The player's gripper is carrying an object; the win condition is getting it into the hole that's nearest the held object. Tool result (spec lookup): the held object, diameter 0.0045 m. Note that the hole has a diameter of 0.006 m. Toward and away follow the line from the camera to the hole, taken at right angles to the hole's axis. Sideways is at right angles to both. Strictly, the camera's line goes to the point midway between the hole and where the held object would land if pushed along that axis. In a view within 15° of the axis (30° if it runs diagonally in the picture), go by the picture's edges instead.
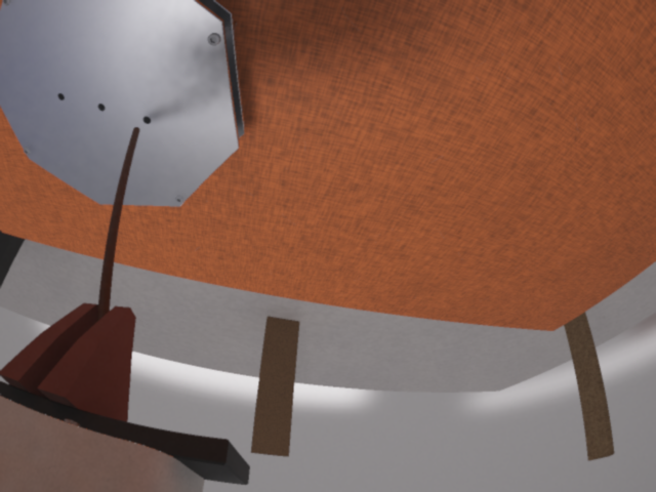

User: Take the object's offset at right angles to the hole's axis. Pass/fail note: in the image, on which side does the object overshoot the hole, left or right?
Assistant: Left
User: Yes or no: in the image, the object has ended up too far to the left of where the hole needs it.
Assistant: Yes
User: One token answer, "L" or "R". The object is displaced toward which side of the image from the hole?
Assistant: L
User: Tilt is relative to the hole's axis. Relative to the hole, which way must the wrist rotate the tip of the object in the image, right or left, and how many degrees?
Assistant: Right, 10 degrees
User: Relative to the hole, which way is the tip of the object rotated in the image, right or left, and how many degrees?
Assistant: Left, 10 degrees
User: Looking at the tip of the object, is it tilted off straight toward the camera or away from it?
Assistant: Away
